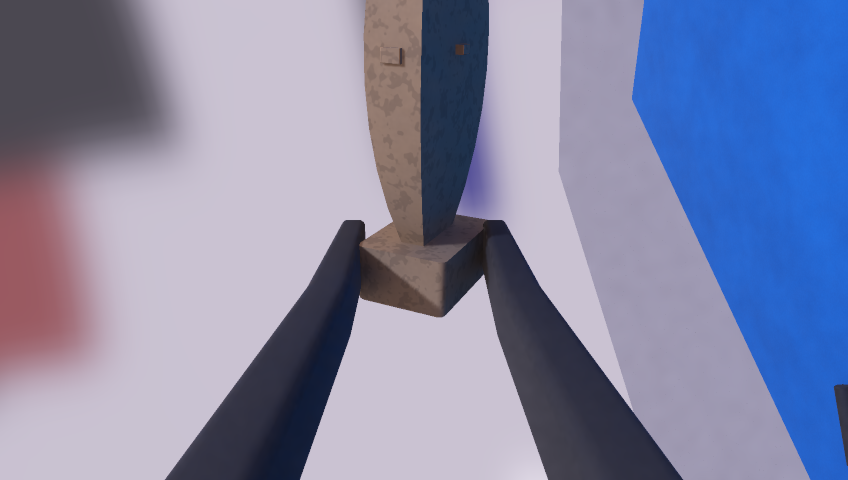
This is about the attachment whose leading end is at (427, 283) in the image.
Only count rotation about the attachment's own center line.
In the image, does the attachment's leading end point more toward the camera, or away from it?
away

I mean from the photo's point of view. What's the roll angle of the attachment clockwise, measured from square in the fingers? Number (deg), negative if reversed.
25

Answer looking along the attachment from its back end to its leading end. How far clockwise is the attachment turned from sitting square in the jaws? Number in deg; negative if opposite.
25
